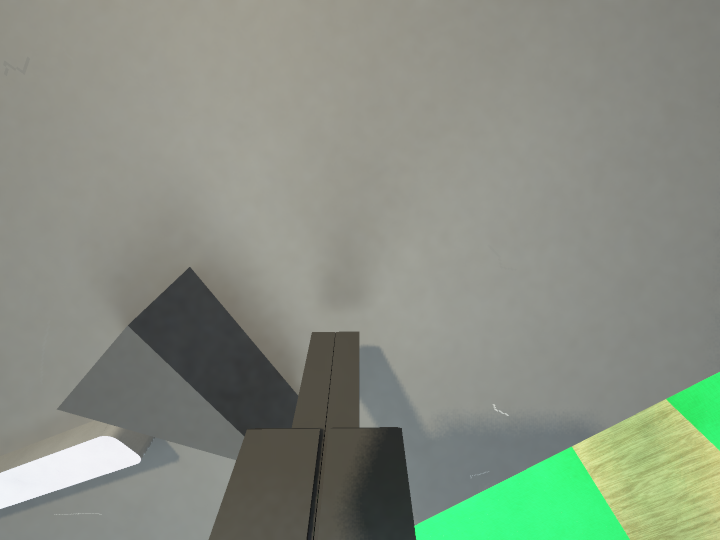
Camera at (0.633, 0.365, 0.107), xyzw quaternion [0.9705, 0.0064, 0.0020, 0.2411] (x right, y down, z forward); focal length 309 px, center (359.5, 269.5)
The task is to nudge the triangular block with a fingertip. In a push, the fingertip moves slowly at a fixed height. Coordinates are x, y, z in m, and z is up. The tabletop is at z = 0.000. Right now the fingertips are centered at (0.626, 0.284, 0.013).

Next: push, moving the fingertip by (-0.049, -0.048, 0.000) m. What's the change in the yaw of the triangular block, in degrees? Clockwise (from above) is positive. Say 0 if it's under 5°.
47

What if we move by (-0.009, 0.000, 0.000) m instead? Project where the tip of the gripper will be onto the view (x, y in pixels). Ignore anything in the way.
(313, 340)

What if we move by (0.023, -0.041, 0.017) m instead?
(393, 446)
